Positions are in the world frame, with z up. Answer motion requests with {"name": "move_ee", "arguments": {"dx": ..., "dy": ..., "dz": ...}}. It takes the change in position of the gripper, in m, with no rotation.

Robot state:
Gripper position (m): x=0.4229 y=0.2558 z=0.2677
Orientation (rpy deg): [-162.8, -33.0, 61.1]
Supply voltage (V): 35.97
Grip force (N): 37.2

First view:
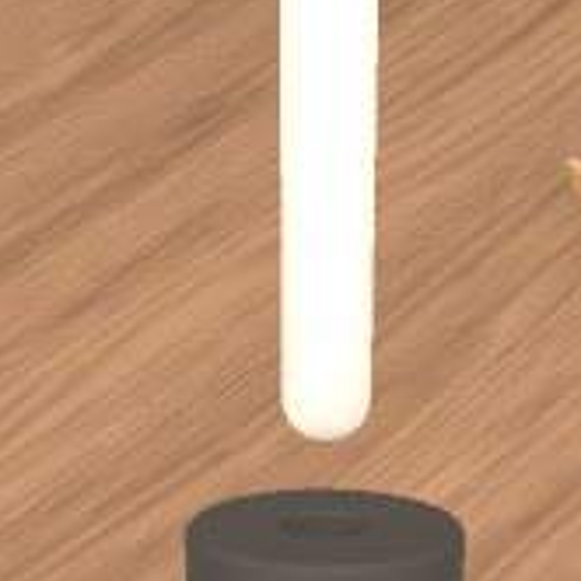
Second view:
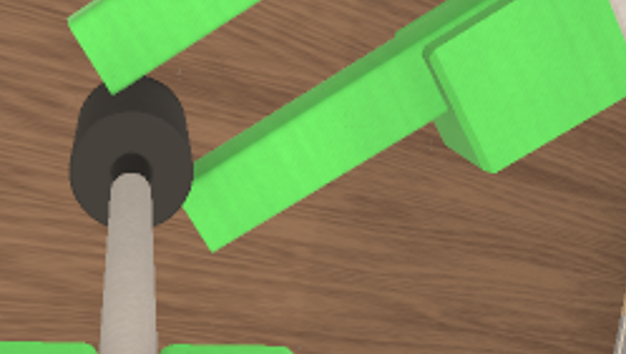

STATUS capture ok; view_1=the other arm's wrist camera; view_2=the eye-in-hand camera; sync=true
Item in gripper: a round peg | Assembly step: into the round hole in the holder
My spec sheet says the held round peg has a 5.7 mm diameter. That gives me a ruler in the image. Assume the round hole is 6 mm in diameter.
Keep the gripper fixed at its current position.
{"name": "move_ee", "arguments": {"dx": 0.0000, "dy": 0.0000, "dz": 0.0000}}
